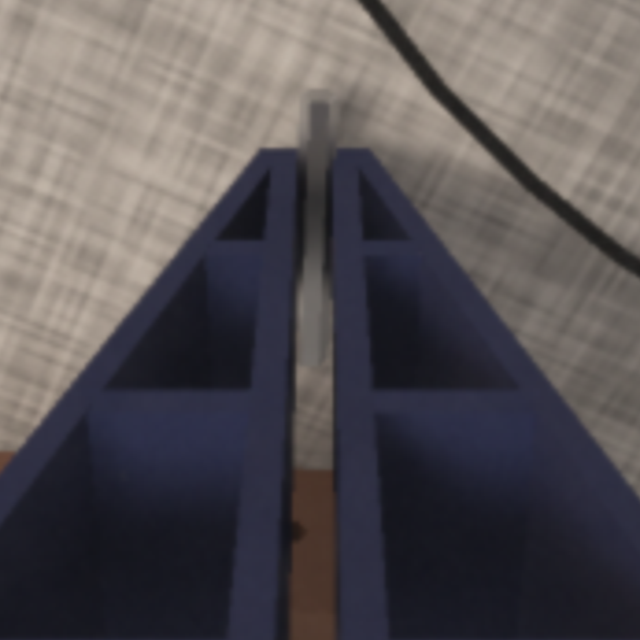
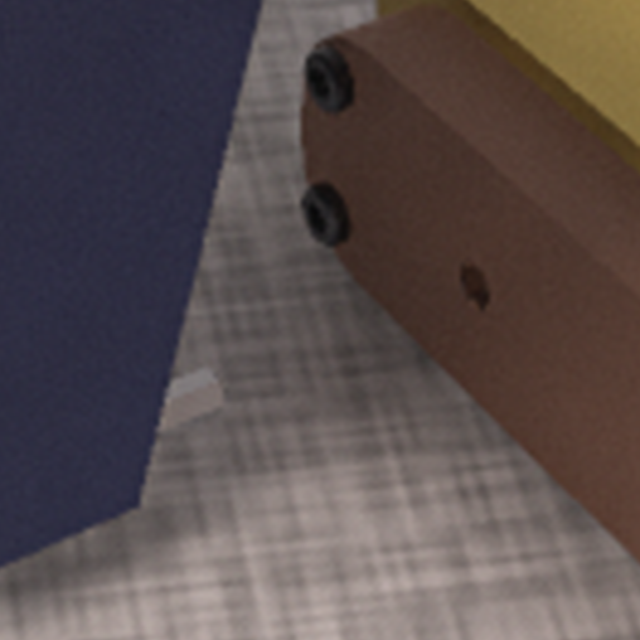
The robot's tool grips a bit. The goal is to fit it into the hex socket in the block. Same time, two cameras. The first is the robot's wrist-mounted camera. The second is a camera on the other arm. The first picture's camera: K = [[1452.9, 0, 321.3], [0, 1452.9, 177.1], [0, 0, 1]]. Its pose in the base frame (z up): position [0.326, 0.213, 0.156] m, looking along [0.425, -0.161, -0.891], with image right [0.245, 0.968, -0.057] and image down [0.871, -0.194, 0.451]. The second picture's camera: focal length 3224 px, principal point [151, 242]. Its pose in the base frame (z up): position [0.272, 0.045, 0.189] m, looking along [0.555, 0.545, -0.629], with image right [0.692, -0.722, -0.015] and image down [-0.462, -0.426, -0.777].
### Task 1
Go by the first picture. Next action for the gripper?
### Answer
Twist the bit 3° clockwise, as seen from its tail end. Move the bit 2 mm left and 2 mm to the near side. Then slide it straight in.
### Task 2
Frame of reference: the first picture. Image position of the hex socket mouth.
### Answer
[290, 530]
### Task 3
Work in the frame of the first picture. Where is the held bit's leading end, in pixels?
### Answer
[309, 359]
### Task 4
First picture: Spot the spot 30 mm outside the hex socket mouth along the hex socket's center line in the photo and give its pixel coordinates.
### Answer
[294, 326]
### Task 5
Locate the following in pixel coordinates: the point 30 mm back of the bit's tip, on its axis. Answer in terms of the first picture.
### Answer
[318, 127]
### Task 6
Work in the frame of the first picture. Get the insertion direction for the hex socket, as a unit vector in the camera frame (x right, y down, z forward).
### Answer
[-0.03, 0.89, 0.45]
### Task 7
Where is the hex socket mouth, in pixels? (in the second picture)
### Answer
[474, 285]
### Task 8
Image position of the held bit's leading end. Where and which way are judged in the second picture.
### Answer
[216, 389]
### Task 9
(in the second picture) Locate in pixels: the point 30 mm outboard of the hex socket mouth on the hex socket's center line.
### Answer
[168, 409]
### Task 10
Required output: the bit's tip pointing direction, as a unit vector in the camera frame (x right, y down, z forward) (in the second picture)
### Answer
[0.87, -0.33, 0.38]
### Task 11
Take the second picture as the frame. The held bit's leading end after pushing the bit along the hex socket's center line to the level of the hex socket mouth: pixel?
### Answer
[461, 290]
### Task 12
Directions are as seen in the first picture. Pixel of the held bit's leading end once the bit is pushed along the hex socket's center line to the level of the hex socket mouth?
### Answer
[305, 521]
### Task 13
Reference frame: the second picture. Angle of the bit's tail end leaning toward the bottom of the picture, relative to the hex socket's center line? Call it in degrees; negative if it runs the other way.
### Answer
0
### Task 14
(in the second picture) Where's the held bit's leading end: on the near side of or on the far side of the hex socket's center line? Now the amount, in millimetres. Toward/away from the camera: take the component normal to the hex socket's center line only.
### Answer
Far side, 3 mm
